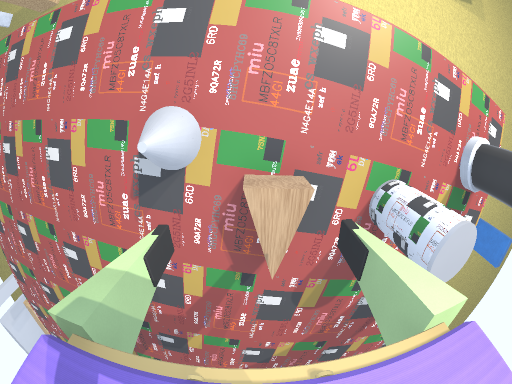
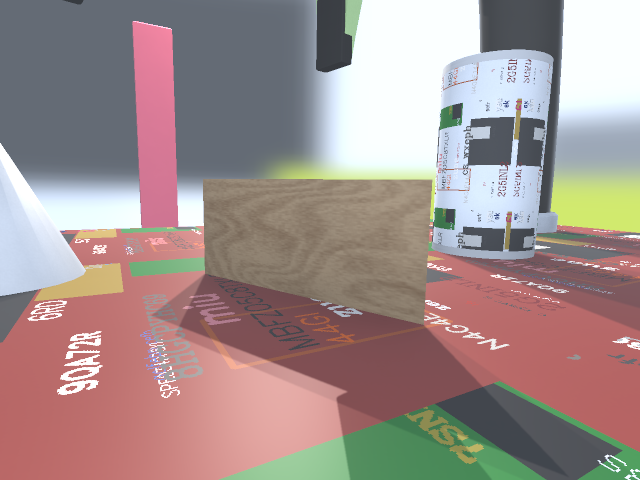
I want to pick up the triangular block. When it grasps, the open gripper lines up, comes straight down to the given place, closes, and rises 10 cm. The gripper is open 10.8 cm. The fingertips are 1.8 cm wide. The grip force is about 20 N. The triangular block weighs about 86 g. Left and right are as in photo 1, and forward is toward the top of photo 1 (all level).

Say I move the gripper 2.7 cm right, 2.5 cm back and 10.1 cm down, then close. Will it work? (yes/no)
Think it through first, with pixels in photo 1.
Open fingertips: (229, 209) and (325, 206)
Their height above the table: 0.3 cm
Way in: clear.
The fingers overlap it by 4.2 cm from their tips.
Width at the pads: 4.6 cm
Once gripped, the pads press on it about 15° from head-on.
Weight: about 86 g
Center of mass: (274, 213), 0.3 cm horizontally from the middle of where it's gripped
The pads can hold that.
Answer: yes

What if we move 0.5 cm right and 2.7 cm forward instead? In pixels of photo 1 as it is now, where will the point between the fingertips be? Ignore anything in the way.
(264, 196)

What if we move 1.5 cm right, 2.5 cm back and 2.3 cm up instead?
(282, 292)
